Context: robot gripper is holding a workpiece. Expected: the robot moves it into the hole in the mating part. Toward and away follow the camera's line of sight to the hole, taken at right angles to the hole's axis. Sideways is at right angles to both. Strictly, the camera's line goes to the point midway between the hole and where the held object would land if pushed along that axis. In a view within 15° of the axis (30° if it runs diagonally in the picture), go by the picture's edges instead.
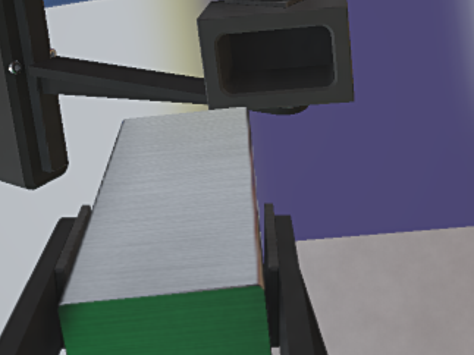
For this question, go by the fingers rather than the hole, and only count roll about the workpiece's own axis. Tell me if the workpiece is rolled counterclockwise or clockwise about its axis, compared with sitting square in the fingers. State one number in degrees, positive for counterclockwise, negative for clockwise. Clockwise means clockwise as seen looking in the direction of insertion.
5
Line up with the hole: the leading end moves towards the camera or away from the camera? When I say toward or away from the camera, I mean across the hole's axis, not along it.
Towards
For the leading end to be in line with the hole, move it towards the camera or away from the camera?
Towards
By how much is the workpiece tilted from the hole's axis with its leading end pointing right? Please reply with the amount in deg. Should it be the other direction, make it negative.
-8
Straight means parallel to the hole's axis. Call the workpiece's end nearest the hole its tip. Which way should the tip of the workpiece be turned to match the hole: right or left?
Right
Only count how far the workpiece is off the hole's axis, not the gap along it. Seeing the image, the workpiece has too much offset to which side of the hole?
The left
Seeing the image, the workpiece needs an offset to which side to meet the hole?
The right
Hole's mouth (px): (275, 61)
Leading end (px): (188, 141)
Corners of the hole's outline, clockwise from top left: (215, 35), (330, 25), (335, 86), (223, 95)
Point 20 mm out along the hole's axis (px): (269, 81)
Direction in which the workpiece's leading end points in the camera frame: [0.00, -0.32, 0.95]
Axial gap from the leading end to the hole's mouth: 5.28 cm
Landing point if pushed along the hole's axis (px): (220, 76)
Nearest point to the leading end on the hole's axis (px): (257, 123)
